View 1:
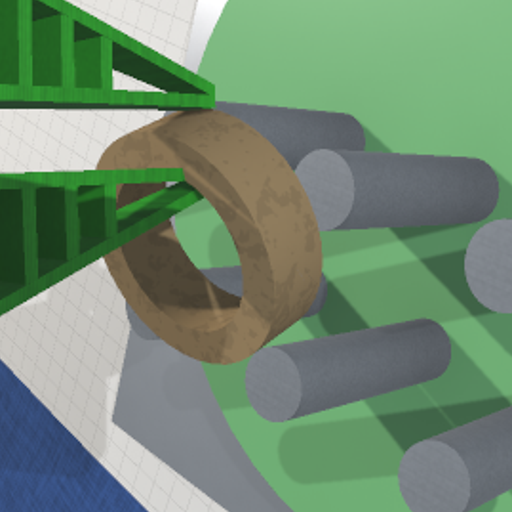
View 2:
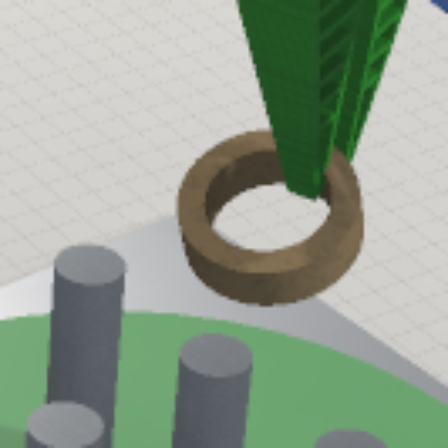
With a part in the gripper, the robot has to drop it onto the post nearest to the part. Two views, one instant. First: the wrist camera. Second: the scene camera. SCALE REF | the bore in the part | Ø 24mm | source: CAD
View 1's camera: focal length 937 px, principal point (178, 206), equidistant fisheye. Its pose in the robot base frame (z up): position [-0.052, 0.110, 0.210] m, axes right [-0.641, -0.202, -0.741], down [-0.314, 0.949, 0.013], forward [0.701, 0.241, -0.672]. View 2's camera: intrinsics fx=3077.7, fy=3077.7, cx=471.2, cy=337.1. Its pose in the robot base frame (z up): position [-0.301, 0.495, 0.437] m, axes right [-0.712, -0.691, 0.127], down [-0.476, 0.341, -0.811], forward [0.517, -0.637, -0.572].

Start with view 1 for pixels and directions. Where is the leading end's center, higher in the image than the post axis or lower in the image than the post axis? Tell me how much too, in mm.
Lower, 4.9 mm

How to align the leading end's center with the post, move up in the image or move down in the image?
Up

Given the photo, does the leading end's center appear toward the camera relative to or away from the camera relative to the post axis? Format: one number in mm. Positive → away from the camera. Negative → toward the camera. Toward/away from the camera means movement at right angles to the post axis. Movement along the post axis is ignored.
-11.8

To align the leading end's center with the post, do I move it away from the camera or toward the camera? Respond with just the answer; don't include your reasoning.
Away

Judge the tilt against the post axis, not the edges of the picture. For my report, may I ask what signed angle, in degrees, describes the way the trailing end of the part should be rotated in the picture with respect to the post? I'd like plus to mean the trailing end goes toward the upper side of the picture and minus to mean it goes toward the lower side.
+21°

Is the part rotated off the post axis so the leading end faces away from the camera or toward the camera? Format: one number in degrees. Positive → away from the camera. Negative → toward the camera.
-1
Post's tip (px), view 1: (322, 190)
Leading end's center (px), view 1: (226, 222)
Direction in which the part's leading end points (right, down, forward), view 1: [0.69, -0.38, 0.61]
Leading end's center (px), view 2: (274, 233)
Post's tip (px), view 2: (216, 355)
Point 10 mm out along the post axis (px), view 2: (220, 313)
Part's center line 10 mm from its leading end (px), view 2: (268, 200)
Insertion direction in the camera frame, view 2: [-0.13, 0.81, 0.57]
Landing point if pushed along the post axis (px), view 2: (257, 387)
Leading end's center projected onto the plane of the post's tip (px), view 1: (376, 217)
